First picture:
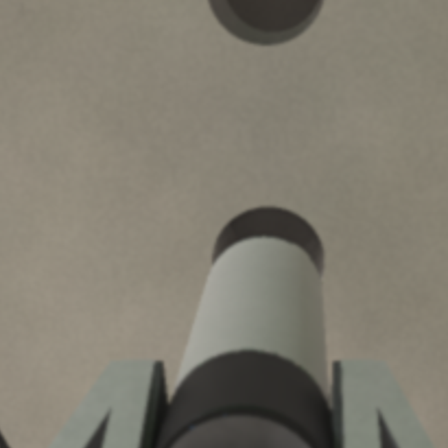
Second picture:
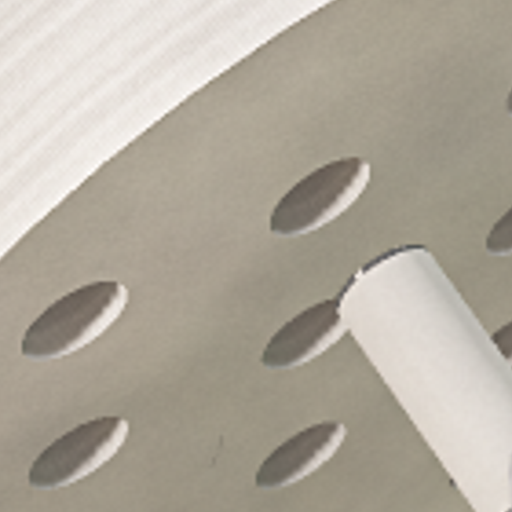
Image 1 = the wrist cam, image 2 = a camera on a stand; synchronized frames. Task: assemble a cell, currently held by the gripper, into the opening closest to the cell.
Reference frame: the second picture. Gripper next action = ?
It's lined up and straight, so push it straight in.
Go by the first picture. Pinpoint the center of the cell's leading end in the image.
(264, 291)
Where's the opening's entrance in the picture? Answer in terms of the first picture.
(268, 261)
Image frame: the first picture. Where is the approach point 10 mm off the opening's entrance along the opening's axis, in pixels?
(265, 283)
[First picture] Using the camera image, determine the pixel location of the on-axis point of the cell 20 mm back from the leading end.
(257, 350)
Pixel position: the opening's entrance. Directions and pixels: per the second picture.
(320, 197)
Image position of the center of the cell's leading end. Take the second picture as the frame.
(380, 278)
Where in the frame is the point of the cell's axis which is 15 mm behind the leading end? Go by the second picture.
(442, 366)
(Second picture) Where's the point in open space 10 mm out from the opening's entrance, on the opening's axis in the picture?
(360, 254)
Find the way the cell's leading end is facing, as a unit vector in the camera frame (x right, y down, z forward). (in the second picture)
[-0.53, -0.73, 0.44]
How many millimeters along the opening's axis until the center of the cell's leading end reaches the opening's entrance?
14.4 mm
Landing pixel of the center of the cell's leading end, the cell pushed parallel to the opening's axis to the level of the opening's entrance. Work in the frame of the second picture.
(322, 196)
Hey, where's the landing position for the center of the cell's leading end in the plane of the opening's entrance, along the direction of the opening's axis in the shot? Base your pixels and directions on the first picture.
(268, 258)
